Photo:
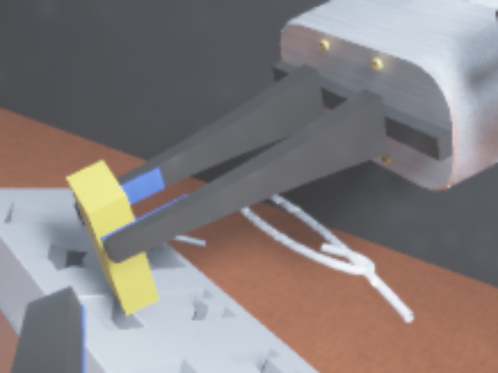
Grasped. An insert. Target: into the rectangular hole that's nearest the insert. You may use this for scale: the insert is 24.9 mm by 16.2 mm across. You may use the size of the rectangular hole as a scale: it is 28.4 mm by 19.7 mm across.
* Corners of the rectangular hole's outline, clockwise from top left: (79, 296), (116, 294), (145, 325), (107, 329)

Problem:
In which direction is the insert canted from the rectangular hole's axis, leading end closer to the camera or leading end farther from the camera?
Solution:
Farther

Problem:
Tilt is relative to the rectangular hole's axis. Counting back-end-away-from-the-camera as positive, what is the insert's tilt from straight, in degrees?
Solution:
-27 degrees

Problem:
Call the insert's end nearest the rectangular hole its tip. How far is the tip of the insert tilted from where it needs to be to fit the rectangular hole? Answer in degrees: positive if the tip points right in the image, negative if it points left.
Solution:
+21°

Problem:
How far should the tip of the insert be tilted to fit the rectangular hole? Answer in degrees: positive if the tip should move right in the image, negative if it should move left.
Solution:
-21°
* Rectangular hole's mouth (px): (112, 311)
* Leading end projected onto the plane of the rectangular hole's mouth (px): (127, 310)

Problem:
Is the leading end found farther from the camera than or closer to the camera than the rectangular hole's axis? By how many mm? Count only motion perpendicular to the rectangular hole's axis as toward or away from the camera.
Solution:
Farther, 4 mm

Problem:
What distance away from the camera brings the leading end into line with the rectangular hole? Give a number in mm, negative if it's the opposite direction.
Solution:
-4
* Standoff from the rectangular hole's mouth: 11 mm
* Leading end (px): (132, 289)
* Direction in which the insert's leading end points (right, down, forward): [0.27, 0.64, 0.72]
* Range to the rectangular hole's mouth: 32.7 cm
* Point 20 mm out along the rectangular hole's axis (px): (121, 272)
